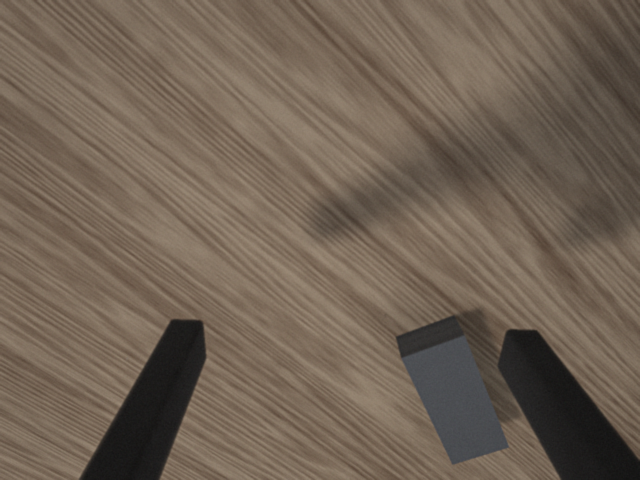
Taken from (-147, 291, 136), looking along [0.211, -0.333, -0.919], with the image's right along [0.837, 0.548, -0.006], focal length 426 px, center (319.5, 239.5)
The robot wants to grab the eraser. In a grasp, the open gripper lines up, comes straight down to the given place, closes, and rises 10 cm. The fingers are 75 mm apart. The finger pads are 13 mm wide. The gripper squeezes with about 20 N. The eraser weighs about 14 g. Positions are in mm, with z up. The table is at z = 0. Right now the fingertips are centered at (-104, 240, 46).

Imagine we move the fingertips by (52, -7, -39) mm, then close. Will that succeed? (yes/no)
yes

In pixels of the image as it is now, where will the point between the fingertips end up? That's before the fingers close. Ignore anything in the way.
(451, 354)

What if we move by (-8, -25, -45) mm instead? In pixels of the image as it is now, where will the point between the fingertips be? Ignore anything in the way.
(288, 305)

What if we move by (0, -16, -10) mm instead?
(318, 360)
